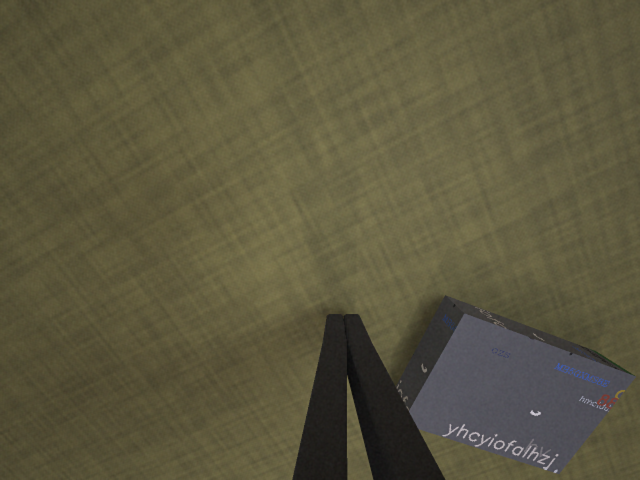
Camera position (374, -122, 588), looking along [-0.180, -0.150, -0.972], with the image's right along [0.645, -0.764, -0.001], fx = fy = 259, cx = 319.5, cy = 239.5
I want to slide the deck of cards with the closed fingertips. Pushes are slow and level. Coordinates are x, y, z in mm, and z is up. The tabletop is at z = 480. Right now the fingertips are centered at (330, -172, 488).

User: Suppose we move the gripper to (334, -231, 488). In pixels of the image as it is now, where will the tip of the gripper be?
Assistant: (443, 397)

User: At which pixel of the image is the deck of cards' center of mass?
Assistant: (502, 386)

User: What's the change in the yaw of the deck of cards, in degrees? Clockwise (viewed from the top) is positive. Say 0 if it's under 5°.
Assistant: -20

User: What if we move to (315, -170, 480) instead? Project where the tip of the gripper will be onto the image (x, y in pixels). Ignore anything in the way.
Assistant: (318, 341)

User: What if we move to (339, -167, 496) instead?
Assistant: (349, 318)

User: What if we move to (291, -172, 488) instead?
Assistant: (286, 388)

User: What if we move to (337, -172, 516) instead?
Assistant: (364, 366)
